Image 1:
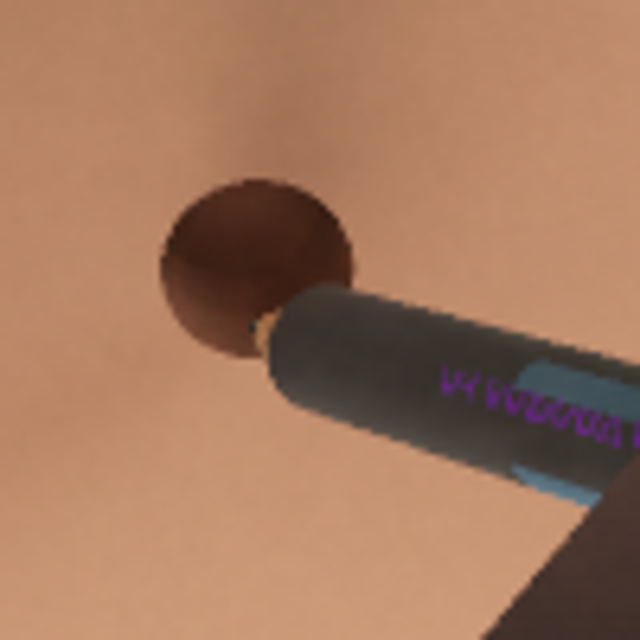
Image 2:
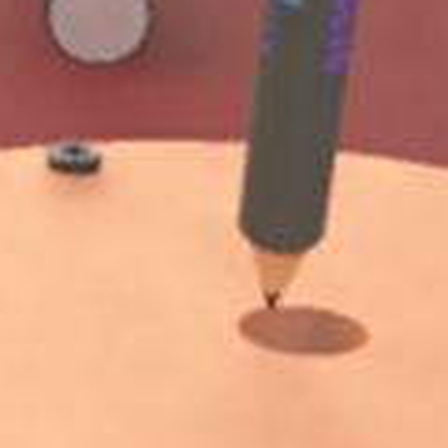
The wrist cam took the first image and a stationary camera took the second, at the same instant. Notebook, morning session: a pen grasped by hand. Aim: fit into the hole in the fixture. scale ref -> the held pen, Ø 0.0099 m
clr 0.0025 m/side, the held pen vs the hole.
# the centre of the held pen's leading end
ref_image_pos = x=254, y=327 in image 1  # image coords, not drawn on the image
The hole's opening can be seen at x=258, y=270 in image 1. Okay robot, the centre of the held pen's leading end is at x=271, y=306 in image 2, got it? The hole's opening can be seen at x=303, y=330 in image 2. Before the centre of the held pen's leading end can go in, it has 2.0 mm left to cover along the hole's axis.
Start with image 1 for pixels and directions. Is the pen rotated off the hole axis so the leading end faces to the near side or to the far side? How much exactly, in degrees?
3 deg to the far side

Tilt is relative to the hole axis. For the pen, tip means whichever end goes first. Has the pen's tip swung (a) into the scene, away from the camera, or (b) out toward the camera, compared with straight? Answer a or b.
a

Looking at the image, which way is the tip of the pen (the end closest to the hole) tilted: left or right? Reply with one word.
left

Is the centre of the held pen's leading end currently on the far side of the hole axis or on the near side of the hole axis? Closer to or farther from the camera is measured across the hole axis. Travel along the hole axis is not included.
far side

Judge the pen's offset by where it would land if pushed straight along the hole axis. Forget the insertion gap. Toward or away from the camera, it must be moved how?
Toward the camera
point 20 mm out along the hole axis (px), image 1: x=280, y=344
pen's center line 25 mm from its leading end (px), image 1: x=403, y=372
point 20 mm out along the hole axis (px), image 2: x=318, y=165
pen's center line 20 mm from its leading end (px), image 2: x=288, y=176
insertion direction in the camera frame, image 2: [-0.13, 0.92, 0.38]
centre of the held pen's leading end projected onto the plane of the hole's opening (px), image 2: x=269, y=322
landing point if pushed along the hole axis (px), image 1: x=252, y=320
